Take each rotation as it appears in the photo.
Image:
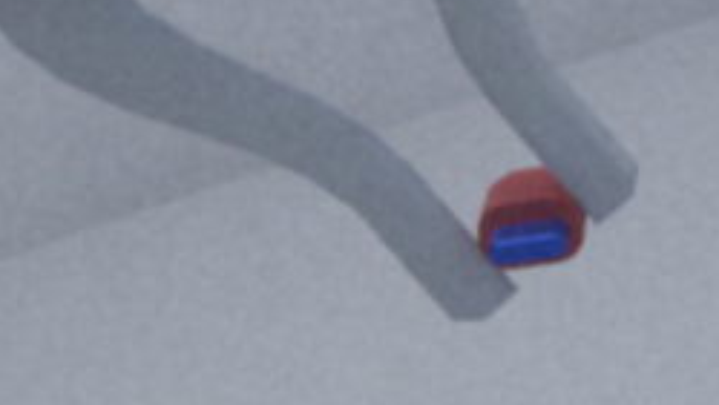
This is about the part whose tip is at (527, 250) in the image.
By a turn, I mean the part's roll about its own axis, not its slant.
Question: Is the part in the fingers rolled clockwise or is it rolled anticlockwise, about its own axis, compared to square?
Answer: clockwise
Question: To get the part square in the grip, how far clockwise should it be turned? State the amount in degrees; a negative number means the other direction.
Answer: -31
